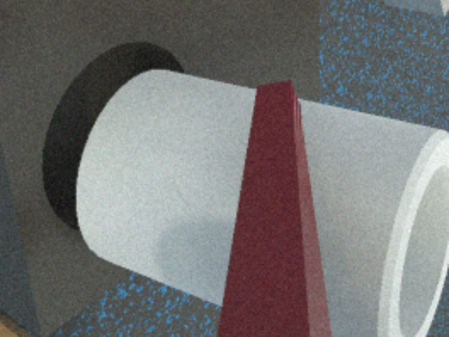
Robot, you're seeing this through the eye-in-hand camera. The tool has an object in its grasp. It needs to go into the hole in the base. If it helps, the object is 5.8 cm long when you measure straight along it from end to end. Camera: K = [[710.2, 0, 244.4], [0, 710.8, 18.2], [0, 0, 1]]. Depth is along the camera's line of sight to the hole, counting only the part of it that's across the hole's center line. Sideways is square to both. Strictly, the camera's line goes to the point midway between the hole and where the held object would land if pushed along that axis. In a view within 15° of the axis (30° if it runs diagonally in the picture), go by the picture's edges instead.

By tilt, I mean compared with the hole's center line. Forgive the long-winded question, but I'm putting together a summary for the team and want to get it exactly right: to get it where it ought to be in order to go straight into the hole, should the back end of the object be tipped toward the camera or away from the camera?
Toward

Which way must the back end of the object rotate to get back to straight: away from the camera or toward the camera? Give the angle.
Toward the camera, 5°

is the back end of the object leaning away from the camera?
yes

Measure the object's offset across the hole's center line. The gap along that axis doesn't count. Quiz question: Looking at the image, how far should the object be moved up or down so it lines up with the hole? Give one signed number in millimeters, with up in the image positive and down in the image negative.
+3 mm

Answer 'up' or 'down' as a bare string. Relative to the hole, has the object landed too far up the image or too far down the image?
down

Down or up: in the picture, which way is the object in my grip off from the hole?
down

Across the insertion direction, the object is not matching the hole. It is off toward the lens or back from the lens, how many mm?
Back from the lens, 6 mm.

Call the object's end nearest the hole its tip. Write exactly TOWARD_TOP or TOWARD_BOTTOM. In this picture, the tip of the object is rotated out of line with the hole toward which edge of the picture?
TOWARD_BOTTOM
